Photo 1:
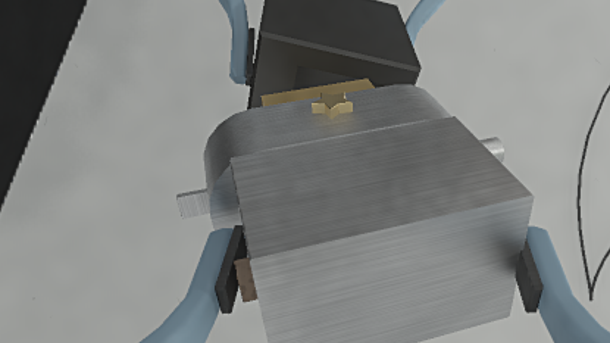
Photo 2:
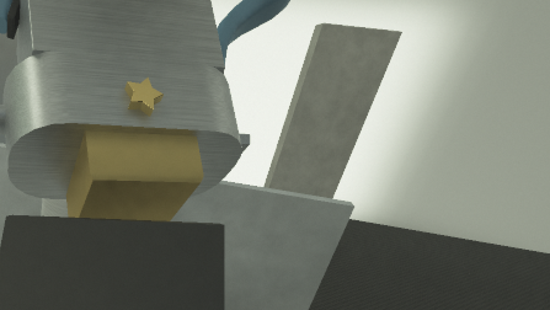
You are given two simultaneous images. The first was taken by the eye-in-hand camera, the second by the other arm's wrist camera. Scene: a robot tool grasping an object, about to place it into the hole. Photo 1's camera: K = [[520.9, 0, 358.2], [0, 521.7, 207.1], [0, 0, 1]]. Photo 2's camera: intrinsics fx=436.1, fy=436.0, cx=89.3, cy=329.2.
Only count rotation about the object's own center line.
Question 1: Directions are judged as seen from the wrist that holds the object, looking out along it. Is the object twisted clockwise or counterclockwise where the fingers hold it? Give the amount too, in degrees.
counterclockwise, 1 degree
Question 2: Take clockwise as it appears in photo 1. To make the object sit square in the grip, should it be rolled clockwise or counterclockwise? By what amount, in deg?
clockwise, 1 degree
